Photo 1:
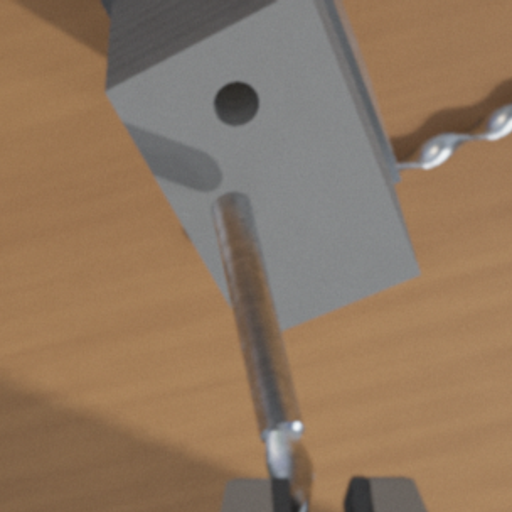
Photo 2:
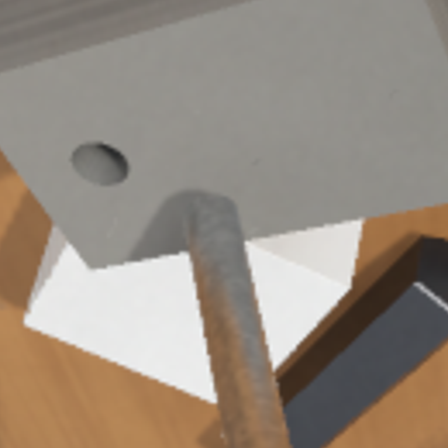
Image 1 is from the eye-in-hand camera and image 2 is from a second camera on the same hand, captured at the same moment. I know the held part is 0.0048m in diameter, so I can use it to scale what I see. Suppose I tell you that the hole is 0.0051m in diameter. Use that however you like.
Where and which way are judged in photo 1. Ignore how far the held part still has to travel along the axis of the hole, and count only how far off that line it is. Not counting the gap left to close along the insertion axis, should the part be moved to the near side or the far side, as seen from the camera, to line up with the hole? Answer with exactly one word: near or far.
near
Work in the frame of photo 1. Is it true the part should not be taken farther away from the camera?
Yes
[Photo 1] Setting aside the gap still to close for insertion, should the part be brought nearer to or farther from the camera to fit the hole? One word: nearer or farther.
nearer
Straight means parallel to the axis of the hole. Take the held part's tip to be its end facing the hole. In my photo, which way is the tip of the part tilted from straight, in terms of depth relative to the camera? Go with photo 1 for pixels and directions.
Toward the camera
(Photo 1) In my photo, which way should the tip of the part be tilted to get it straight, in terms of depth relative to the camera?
Away from the camera
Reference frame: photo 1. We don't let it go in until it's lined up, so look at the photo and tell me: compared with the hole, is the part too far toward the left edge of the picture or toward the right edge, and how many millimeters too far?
Toward the left edge, 1.8 mm
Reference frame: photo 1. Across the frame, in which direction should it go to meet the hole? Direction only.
right
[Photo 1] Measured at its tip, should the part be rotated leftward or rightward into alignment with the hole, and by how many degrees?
Rightward, 6°
